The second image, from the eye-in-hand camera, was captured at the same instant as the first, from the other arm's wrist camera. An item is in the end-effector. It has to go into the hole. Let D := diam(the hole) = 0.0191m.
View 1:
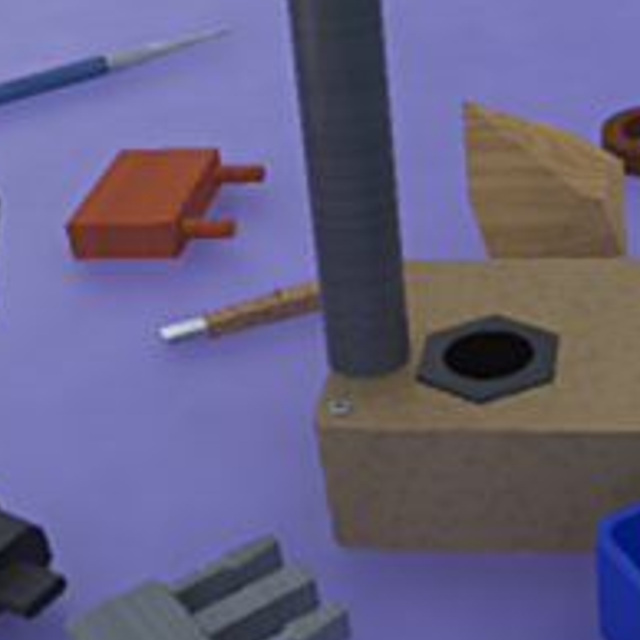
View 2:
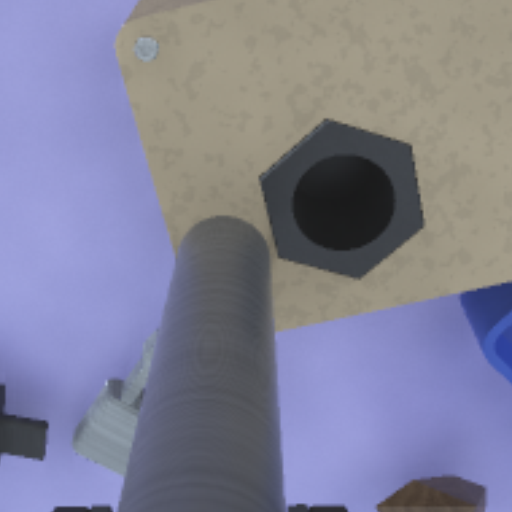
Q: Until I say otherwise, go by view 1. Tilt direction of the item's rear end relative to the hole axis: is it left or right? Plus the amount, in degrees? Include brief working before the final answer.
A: Tip at x=369, y=358
50 mm back along its center line: x=346, y=122
If it were straight, that would be at x=337, y=133
The difference has a component of 8.4 px right
At about 5.34 px/mm, that's 8.4 / 5.34 = 1.6 mm
Its rear end leans asin(1.6 / 50) = 2° that way, so its tip points left
=> right, 2°
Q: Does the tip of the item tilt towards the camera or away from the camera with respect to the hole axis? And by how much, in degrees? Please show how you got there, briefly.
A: Tip at x=369, y=358
50 mm back along its center line: x=346, y=122
If it were straight, that would be at x=337, y=133
The difference has a component of 12.2 px away from the camera
At about 2.17 px/mm, that's 12.2 / 2.17 = 5.6 mm
Its rear end leans asin(5.6 / 50) = 6° that way, so its tip points towards the camera
=> towards, 6°
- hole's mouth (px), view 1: x=488, y=354
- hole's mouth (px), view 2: x=344, y=203
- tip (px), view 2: x=223, y=260
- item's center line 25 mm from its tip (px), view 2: x=219, y=311
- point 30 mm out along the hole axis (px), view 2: x=365, y=276
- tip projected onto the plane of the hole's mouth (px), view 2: x=223, y=255
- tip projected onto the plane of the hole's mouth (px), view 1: x=370, y=367
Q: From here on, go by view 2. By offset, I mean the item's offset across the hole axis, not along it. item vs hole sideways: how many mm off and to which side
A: 23.3 mm, left
